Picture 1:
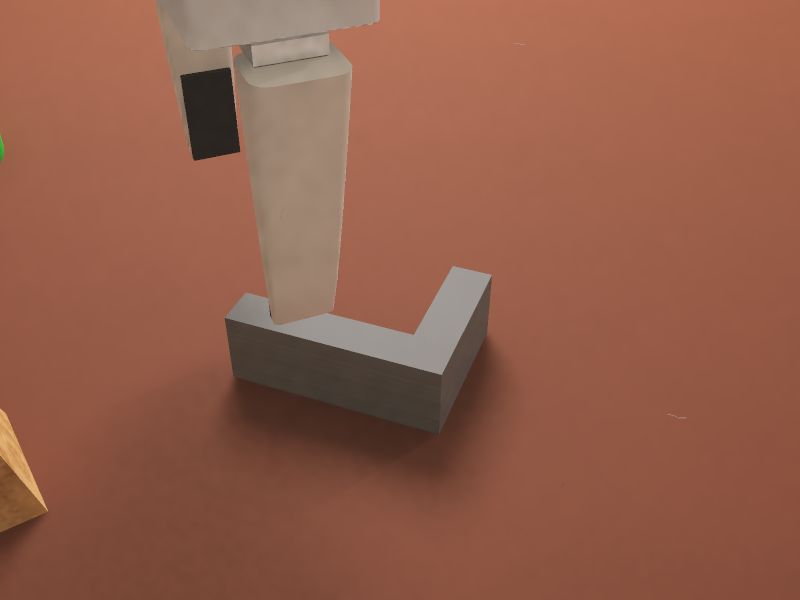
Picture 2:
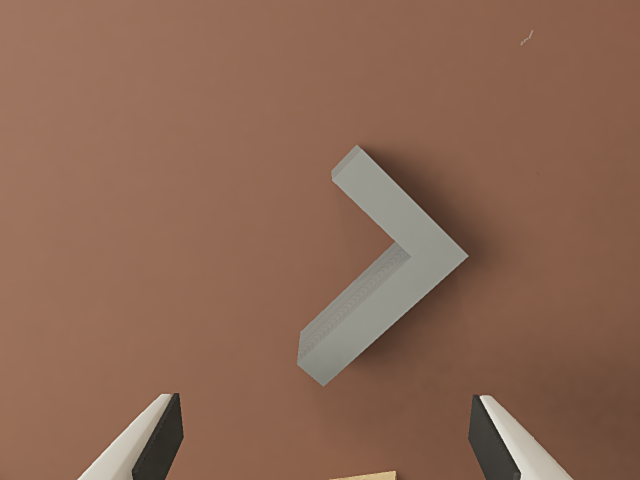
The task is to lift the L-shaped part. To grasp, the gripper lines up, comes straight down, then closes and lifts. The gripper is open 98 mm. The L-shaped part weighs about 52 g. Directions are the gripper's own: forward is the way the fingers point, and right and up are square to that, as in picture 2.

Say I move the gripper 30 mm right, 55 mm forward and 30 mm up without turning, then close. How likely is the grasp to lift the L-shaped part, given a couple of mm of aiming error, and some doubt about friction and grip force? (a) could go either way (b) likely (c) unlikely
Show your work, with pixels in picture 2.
Open fingertips: (283, 276) and (505, 276)
Their height above the table: 11 mm
Way in: clear.
The fingers overlap it by 18 mm from their tips.
Width at the pads: 37 mm
Once gripped, the pads press on it head-on.
Weight: about 52 g
Center of mass: (377, 264), 10 mm horizontally from the middle of where it's gripped
The pads can hold that.
Answer: b
